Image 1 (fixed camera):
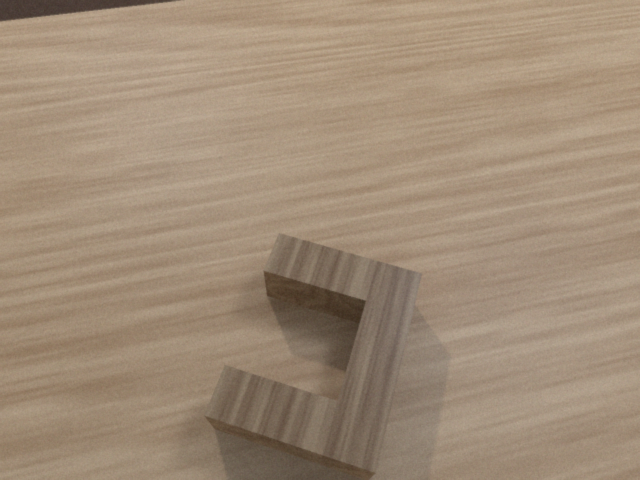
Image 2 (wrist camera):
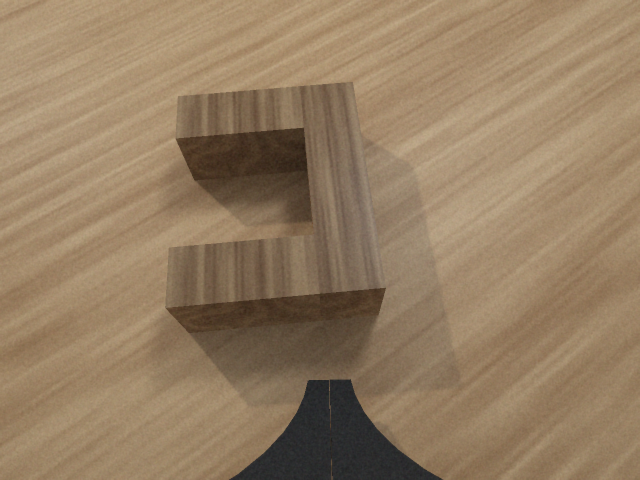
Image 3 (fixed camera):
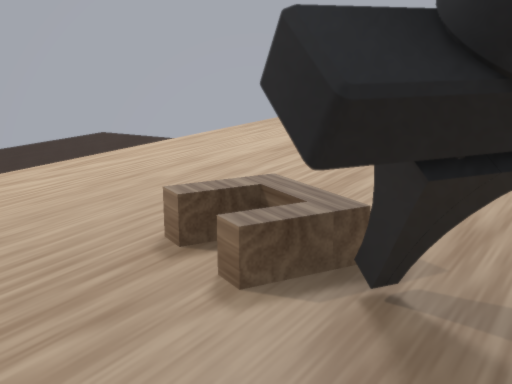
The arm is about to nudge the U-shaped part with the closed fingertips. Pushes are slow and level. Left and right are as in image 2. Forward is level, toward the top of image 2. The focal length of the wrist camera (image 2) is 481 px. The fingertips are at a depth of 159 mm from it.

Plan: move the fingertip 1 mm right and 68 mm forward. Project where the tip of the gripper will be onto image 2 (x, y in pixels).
(331, 219)

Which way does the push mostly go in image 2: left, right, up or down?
up

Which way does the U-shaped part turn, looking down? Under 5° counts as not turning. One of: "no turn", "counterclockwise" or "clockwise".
counterclockwise
